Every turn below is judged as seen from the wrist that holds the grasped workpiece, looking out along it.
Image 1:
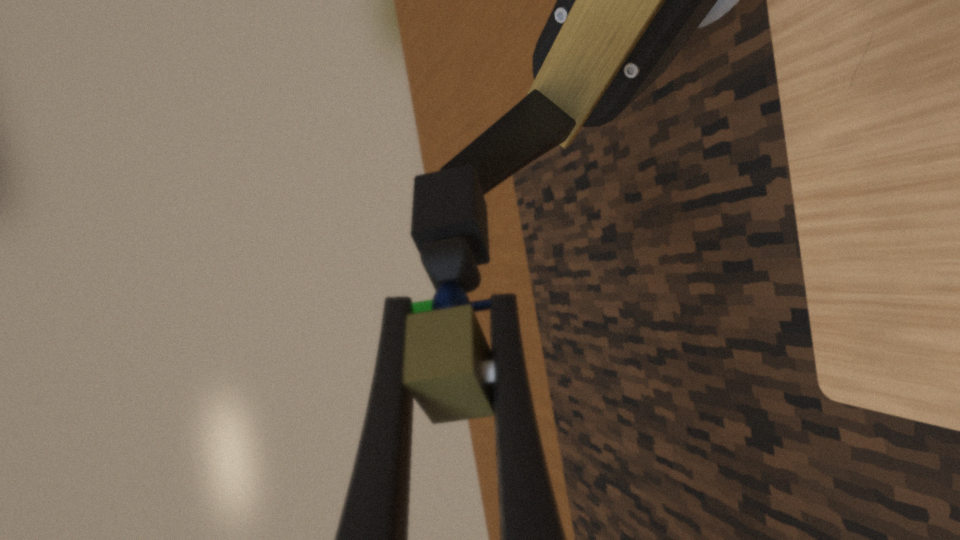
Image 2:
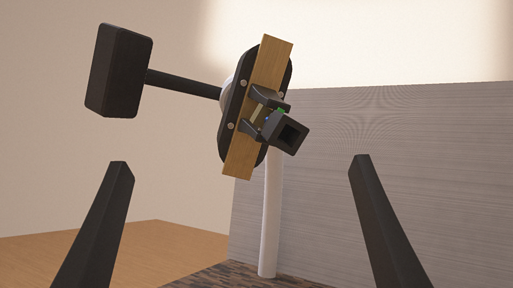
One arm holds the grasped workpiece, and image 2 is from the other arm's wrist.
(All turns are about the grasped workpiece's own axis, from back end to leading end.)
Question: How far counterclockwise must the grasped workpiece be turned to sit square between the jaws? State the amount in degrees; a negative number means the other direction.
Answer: -13

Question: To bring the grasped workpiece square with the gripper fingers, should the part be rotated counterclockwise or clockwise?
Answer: clockwise
